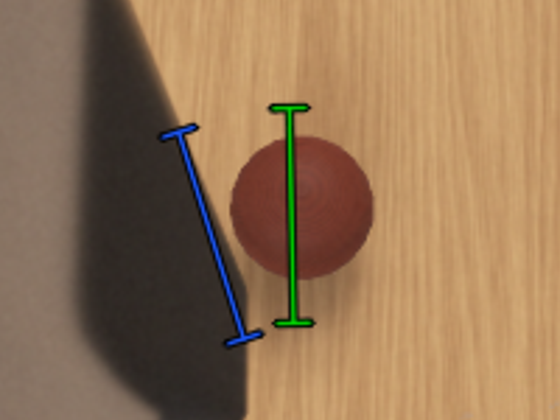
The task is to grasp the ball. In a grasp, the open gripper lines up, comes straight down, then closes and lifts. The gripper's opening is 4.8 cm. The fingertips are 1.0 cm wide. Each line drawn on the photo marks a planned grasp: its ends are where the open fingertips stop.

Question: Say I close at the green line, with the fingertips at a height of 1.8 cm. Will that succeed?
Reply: Yes
